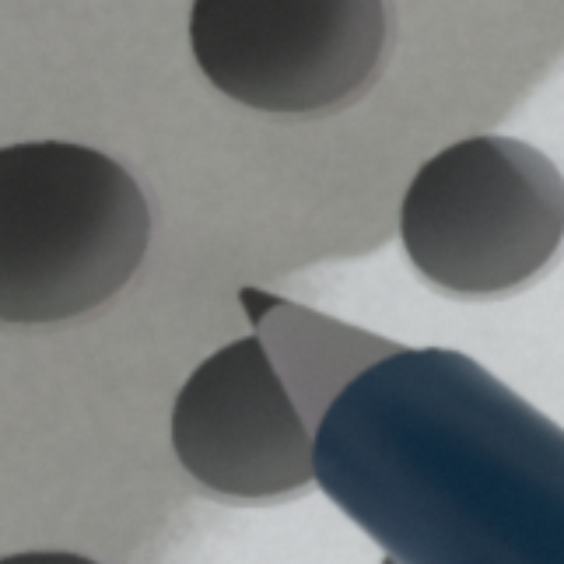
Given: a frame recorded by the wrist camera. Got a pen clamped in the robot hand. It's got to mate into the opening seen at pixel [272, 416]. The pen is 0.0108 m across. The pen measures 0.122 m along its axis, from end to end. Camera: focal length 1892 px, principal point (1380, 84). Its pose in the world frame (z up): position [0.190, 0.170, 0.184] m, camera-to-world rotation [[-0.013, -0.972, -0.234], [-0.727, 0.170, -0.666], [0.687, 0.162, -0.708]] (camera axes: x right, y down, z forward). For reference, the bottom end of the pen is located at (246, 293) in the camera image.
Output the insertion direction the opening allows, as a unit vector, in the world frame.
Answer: [0.00, 0.00, -1.00]
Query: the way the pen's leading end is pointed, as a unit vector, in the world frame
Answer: [0.17, 0.12, -0.98]
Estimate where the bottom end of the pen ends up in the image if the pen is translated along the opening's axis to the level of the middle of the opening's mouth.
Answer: (242, 289)
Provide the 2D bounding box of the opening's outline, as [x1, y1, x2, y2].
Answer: [173, 333, 365, 499]
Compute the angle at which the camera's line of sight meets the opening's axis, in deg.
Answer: 23
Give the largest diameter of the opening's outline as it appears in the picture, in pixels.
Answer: 199
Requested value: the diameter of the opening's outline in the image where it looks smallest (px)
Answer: 159
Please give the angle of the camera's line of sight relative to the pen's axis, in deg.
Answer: 32
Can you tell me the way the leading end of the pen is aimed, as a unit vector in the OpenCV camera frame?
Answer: [-0.76, -0.30, 0.57]
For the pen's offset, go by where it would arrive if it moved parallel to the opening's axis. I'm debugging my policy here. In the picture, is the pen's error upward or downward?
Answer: Upward
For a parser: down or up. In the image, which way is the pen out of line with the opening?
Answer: up
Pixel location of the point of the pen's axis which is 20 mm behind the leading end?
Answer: (387, 414)
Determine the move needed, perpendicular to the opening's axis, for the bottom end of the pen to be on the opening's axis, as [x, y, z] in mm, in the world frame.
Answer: [-9.2, -0.6, 0.0]
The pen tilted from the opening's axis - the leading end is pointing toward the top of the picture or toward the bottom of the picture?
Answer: Up
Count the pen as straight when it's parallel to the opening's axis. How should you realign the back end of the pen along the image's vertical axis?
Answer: Tilt it up
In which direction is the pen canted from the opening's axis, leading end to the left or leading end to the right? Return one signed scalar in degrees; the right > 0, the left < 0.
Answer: -7
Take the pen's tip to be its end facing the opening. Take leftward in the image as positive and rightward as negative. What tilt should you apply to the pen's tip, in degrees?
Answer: -7°
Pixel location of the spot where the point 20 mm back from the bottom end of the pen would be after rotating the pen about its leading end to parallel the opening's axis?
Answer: (336, 375)
